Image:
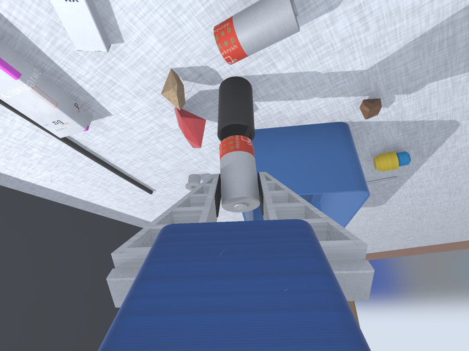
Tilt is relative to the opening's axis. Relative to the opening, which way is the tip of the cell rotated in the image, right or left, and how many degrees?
Left, 3 degrees
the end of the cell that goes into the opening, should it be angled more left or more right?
right
